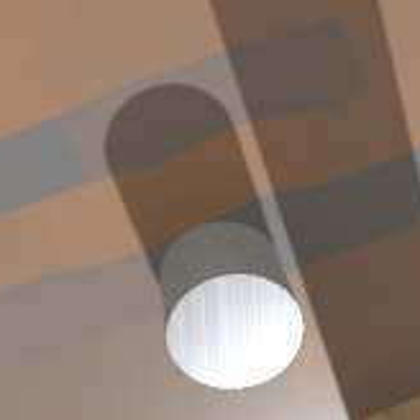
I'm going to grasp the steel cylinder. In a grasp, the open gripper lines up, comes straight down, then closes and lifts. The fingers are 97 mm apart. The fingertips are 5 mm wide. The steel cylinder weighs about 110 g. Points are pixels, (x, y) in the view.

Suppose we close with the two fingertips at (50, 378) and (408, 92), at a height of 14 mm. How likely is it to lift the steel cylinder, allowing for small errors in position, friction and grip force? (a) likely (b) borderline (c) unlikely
c
